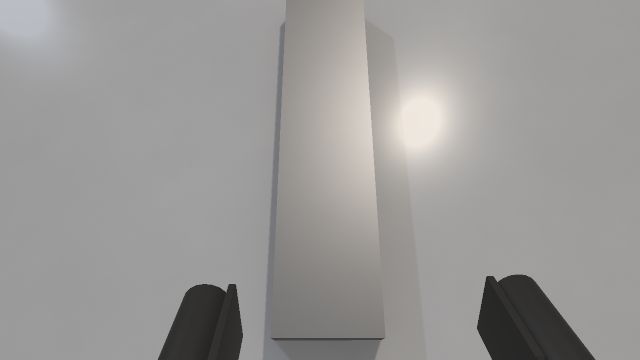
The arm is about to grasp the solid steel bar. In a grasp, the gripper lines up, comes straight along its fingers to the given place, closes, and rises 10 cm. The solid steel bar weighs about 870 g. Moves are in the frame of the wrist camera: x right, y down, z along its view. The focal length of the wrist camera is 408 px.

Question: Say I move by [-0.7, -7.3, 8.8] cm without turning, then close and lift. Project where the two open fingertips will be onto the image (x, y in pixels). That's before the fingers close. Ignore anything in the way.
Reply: [262, 93] and [392, 89]

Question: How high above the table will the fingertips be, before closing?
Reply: 3.0 cm

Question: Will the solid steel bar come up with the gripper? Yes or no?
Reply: No
